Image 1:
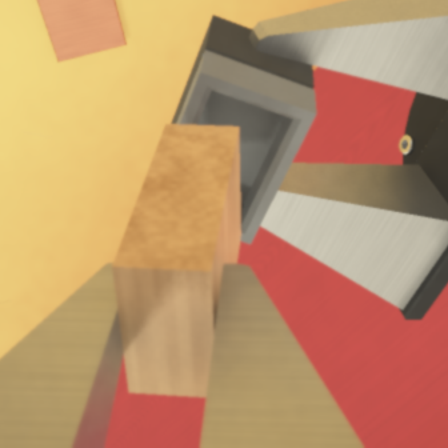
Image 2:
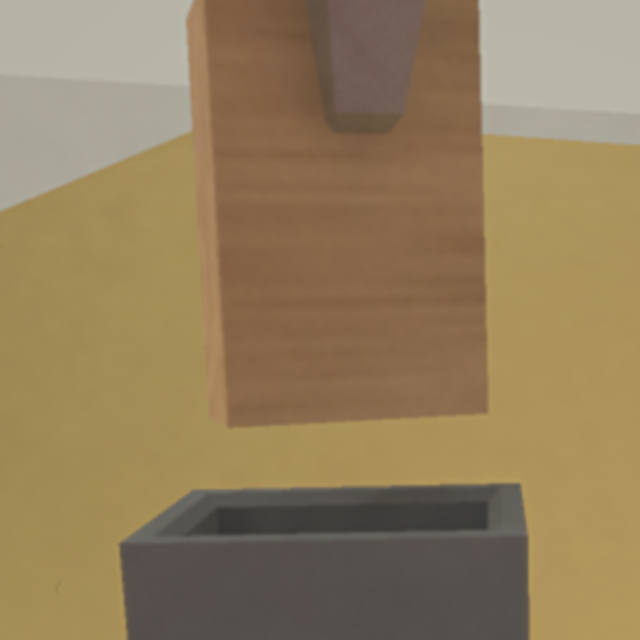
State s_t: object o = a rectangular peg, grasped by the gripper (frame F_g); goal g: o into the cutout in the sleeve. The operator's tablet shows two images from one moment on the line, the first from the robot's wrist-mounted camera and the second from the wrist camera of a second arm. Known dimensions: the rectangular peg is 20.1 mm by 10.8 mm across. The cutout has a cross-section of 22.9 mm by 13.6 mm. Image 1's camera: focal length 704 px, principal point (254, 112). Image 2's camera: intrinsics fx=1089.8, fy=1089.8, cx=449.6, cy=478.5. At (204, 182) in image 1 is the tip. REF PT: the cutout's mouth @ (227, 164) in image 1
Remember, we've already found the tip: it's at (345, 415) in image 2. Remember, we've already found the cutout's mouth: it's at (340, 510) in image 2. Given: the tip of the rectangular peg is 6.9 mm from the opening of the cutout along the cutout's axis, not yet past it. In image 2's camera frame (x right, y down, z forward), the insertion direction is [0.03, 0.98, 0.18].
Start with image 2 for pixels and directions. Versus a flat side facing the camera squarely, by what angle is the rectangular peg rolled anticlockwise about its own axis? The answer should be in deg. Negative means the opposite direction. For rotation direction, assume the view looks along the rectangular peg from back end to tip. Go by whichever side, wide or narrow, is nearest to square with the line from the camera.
14
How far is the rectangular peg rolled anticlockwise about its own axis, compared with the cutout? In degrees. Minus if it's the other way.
22
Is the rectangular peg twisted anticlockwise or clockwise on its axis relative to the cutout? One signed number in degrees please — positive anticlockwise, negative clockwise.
22
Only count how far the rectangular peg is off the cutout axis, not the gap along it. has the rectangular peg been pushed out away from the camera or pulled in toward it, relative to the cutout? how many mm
pushed out away from the camera, 3.2 mm
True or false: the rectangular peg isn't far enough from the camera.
False
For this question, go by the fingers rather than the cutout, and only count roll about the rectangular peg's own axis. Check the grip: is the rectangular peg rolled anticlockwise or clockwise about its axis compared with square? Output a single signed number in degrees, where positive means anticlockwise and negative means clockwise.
0
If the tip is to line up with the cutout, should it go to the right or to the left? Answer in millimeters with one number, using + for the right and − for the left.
-0.8
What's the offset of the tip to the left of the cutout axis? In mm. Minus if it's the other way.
-0.8
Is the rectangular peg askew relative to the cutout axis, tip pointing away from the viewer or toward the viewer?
toward
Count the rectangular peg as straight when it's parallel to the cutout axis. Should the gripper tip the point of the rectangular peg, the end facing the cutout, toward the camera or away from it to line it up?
Away from it
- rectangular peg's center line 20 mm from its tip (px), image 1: (183, 271)
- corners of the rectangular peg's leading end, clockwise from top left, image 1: (165, 123), (239, 126), (241, 235), (173, 232)
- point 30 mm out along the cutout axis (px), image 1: (210, 300)
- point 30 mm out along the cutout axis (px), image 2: (321, 105)
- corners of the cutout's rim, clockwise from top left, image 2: (169, 533), (216, 495), (488, 489), (487, 527)
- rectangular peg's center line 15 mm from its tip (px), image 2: (338, 222)
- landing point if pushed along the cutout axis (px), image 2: (349, 501)
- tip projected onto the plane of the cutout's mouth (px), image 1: (209, 156)
